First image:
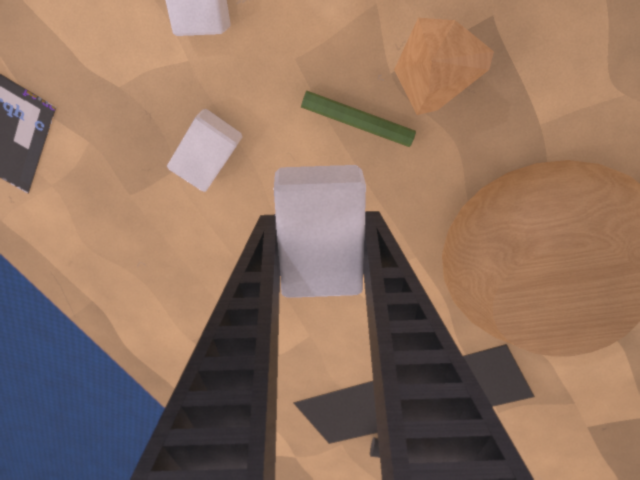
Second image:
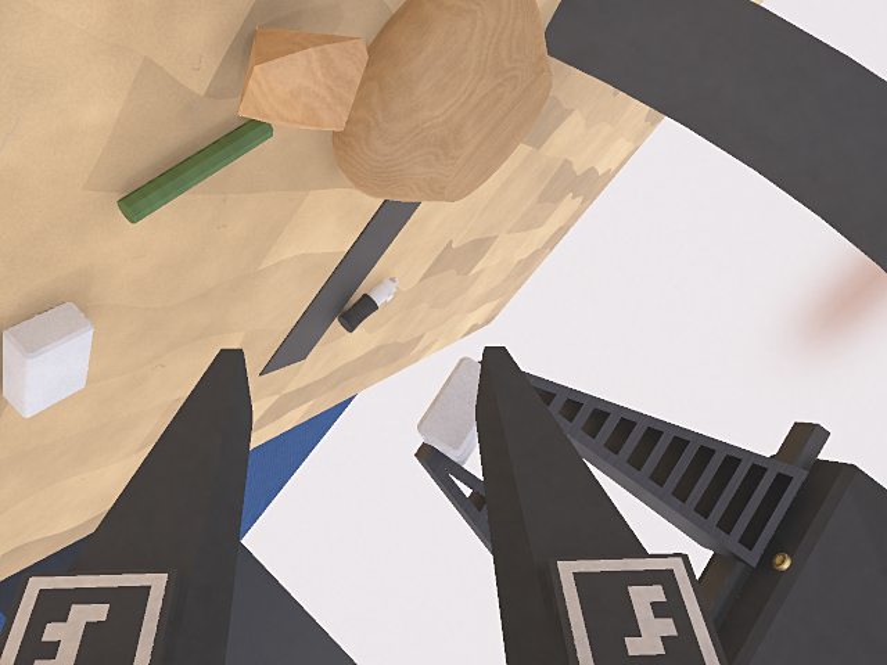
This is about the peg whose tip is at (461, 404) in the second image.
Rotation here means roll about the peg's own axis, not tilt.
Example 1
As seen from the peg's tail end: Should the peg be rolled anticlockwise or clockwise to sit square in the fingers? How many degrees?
1° anticlockwise
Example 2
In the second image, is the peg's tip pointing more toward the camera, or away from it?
Toward
